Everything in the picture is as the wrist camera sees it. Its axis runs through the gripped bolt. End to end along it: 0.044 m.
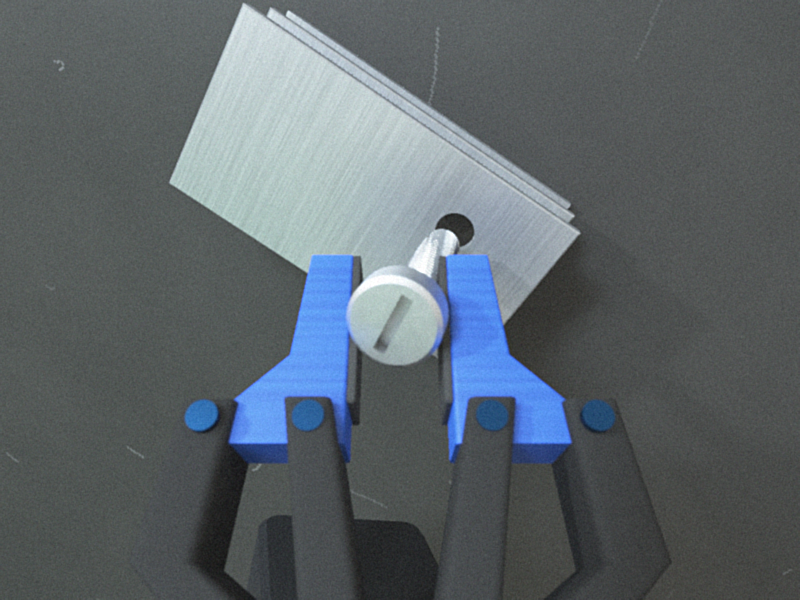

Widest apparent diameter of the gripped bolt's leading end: 35 px
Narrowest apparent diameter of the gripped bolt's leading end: 33 px

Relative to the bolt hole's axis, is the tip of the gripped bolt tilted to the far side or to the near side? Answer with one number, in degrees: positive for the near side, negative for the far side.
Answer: -1.2
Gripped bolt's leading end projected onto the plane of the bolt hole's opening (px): [446, 234]
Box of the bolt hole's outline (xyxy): [434, 212, 474, 251]
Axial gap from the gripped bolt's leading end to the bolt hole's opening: 8.5 mm

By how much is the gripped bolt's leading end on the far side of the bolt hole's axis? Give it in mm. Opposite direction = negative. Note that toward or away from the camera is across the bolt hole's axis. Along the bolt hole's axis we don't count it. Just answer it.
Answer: 1.2
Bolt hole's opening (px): [454, 232]
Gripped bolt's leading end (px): [442, 245]
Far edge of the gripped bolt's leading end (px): [436, 261]
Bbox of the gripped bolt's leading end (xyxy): [425, 229, 459, 262]
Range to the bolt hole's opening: 13.3 cm

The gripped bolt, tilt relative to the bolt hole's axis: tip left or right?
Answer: Right

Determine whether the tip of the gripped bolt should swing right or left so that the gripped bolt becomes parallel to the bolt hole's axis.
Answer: Left
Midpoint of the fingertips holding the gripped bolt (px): [400, 273]
